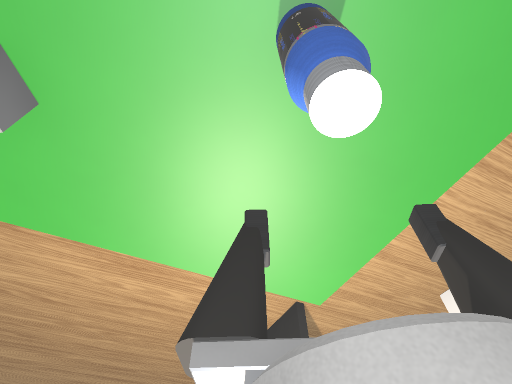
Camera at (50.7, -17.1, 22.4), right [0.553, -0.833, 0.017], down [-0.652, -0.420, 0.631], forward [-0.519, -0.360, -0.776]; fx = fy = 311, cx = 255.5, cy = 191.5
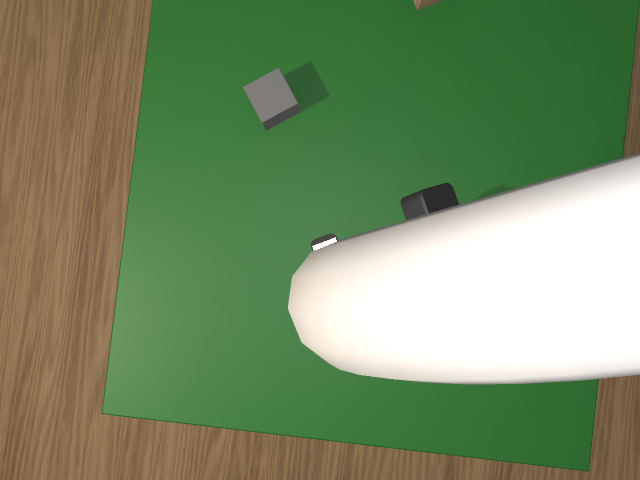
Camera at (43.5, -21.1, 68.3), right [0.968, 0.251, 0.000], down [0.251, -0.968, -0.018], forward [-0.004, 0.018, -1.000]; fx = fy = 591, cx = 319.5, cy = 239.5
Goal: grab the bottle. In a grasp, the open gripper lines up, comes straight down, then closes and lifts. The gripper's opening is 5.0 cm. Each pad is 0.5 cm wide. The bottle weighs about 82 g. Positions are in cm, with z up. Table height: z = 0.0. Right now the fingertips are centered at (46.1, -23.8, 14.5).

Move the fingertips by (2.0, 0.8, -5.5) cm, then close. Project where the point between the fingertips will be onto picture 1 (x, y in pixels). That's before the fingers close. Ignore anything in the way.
(328, 95)

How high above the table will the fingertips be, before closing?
9.0 cm

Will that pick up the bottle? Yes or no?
Yes

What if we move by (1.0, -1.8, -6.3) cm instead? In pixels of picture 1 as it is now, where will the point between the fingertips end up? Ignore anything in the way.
(350, 132)

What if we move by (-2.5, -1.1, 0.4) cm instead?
(317, 270)
